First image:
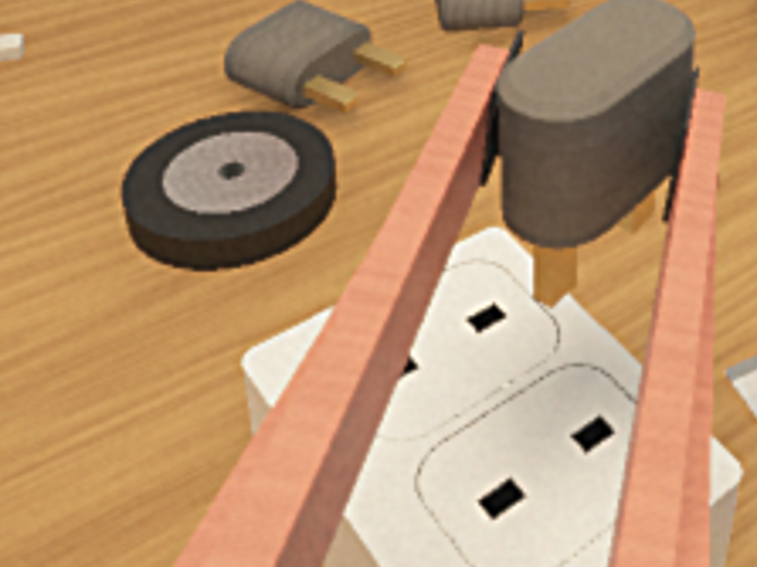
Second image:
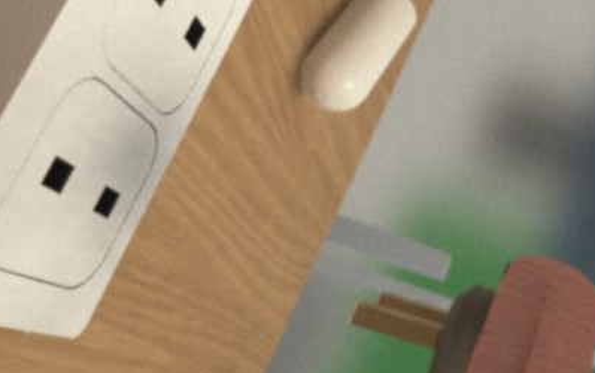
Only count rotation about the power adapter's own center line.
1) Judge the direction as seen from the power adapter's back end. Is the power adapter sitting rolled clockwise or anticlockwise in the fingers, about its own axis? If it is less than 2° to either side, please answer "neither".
Clockwise

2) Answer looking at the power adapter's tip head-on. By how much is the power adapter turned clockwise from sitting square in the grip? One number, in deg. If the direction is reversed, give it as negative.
-29

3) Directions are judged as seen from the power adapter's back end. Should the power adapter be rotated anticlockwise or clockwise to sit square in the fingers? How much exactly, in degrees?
29° anticlockwise
